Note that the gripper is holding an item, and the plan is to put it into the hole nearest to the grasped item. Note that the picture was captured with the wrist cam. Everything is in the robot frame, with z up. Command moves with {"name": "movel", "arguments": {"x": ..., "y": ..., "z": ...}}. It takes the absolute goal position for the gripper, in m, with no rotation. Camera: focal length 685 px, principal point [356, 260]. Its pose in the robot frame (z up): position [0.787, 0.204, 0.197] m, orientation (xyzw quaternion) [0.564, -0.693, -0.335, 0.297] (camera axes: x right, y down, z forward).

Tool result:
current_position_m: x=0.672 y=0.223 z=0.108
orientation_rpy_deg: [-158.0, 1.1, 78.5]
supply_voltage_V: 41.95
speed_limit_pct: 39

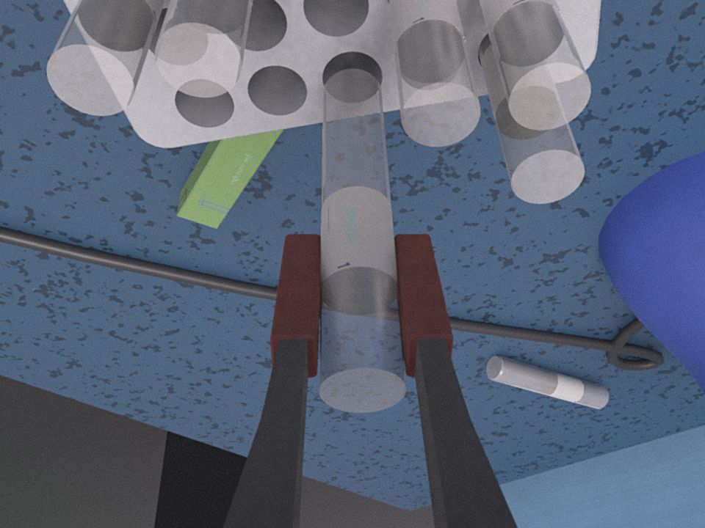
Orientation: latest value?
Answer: [-158.0, 1.1, 78.5]
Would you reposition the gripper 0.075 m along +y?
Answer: {"name": "movel", "arguments": {"x": 0.672, "y": 0.298, "z": 0.108}}
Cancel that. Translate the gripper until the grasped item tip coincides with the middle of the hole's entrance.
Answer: {"name": "movel", "arguments": {"x": 0.672, "y": 0.223, "z": 0.102}}
